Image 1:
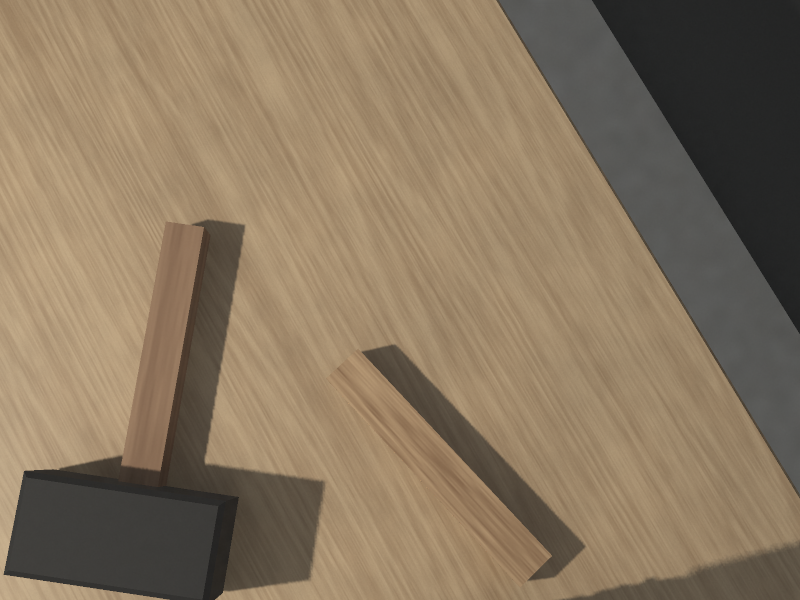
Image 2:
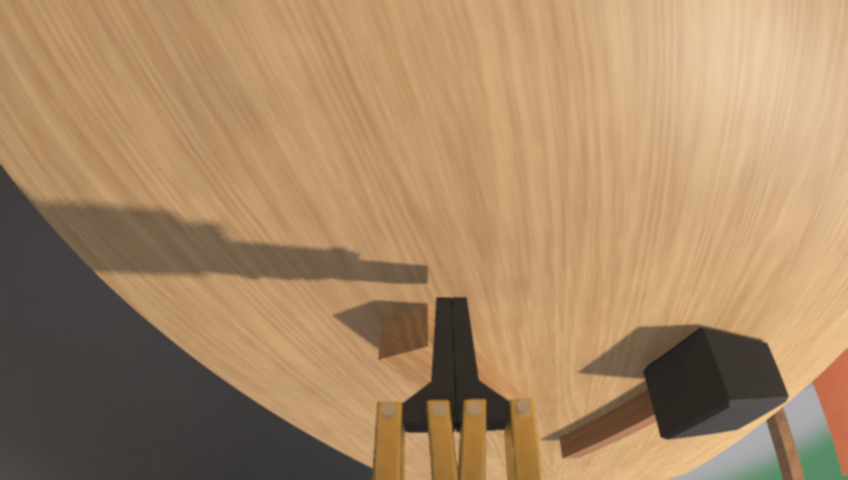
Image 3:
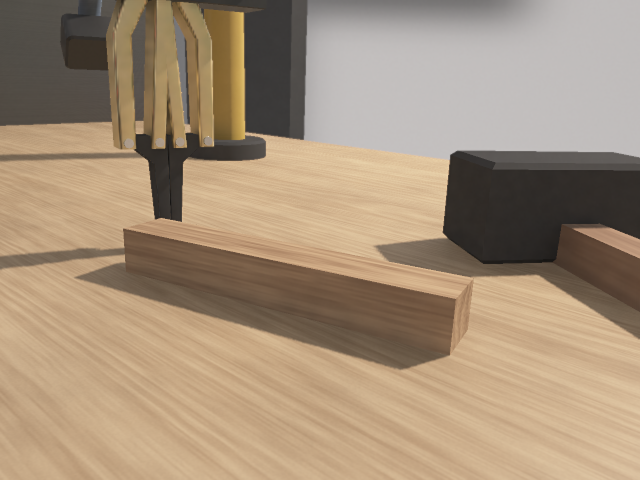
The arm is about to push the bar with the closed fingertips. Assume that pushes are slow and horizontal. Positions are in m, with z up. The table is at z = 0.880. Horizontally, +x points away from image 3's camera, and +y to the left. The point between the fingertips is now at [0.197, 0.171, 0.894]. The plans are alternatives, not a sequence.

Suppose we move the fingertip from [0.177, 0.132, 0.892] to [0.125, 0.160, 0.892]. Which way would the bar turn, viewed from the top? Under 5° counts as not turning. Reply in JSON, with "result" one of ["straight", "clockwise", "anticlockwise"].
{"result": "anticlockwise"}

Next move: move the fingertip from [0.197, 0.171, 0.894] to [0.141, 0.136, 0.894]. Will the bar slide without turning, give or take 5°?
No

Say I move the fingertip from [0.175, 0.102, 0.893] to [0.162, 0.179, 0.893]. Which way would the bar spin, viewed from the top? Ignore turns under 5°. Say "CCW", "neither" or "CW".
CCW
